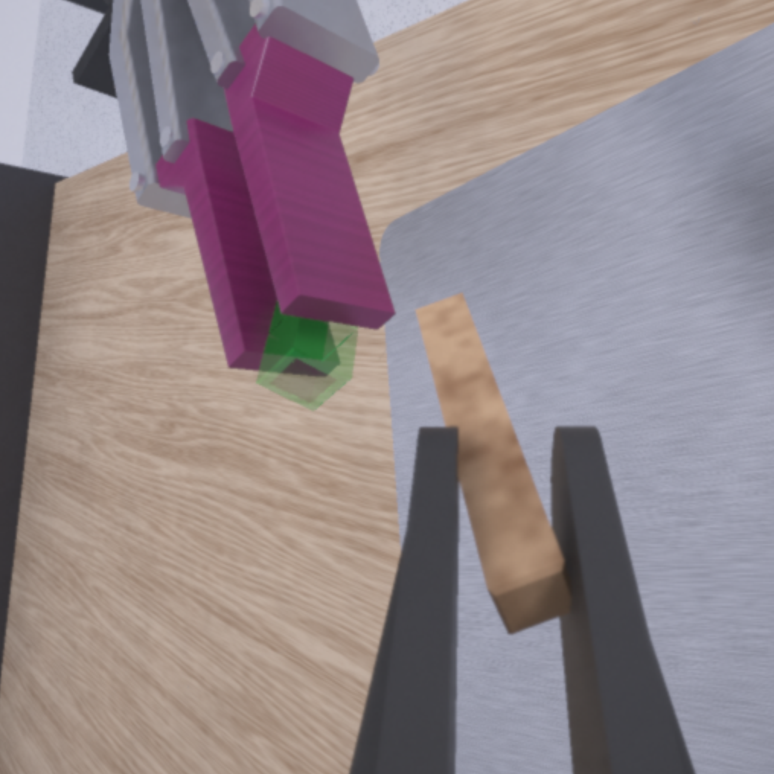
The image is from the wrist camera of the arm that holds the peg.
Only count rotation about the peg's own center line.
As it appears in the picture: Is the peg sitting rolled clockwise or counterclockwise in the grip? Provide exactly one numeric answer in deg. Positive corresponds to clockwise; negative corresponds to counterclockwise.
-17

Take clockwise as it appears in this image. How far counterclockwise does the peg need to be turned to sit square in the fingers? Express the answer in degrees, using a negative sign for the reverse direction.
-17

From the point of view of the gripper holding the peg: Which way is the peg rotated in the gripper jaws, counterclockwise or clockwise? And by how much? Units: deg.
counterclockwise, 17 degrees

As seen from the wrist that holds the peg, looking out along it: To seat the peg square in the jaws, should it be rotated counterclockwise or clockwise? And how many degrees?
clockwise, 17 degrees
